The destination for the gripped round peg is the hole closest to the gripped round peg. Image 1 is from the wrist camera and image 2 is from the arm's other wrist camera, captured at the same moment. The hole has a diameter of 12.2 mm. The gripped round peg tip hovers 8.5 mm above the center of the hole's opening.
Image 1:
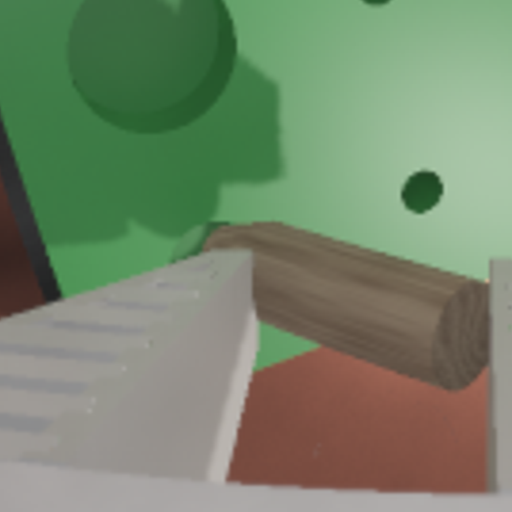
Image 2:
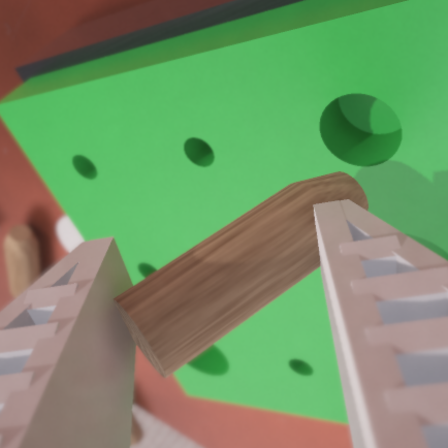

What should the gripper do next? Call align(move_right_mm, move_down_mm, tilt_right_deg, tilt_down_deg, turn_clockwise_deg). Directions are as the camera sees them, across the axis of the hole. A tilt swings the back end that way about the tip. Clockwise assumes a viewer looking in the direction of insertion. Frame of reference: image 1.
align(0.6, 5.0, -28, 1, 0)
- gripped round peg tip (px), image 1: [224, 255]
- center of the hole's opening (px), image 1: [215, 266]
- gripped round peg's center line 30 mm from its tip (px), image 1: [422, 322]
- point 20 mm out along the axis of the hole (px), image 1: [258, 333]
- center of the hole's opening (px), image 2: [359, 131]
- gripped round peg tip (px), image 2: [348, 194]
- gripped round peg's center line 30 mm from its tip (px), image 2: [176, 313]
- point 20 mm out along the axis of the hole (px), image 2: [313, 217]
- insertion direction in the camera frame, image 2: [0.43, -0.67, 0.61]
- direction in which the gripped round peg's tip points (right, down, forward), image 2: [0.79, -0.53, 0.31]
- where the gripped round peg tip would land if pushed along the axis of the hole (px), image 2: [365, 160]
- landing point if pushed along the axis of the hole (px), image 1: [207, 230]
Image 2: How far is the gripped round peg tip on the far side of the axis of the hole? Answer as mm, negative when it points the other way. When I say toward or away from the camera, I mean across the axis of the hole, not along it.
4.3
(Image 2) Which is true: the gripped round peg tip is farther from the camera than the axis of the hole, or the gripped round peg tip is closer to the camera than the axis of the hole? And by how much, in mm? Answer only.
farther, 4.3 mm
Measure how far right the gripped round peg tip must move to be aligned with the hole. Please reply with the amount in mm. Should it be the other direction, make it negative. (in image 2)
-2.7
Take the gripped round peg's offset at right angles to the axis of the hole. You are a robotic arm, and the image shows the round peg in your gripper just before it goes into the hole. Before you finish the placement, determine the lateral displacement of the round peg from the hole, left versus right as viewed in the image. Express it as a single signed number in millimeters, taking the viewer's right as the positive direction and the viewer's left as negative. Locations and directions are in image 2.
+2.7 mm
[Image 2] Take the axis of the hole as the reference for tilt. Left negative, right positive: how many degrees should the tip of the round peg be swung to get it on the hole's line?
-25°
